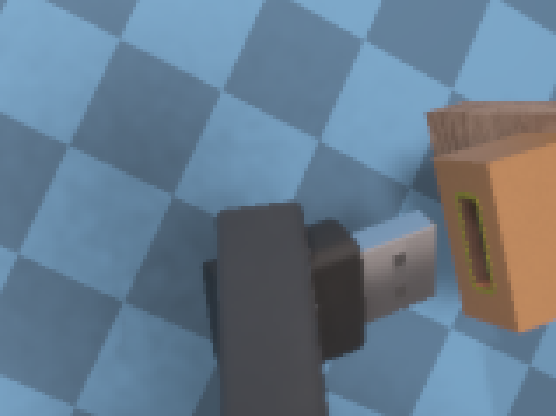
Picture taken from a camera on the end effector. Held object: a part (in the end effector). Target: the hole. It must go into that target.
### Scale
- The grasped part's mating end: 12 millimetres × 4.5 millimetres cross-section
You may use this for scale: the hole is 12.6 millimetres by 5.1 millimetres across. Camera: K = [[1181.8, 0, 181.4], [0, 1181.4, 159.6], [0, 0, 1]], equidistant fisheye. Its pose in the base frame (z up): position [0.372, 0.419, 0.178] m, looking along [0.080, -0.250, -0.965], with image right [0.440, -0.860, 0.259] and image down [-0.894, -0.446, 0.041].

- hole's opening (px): (475, 243)
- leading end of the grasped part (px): (428, 253)
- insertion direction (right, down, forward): [0.94, -0.24, 0.24]
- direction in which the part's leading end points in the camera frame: [0.92, -0.29, 0.26]
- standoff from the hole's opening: 6.6 mm
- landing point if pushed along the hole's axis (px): (469, 240)
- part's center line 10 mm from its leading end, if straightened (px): (361, 274)
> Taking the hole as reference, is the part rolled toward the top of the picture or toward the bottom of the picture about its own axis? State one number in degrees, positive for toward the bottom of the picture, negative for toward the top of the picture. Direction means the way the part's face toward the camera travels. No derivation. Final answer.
26
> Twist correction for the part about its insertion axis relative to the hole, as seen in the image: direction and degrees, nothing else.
counterclockwise 26°
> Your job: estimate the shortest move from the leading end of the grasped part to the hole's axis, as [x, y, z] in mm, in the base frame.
[-0.2, -0.2, 1.3]
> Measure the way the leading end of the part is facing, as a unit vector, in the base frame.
[0.69, -0.72, -0.03]
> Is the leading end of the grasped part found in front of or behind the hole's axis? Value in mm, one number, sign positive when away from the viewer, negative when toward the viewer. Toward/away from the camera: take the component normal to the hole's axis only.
1.2
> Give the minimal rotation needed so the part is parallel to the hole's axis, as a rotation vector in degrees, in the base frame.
[-1, -1, -3]
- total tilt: 3 degrees
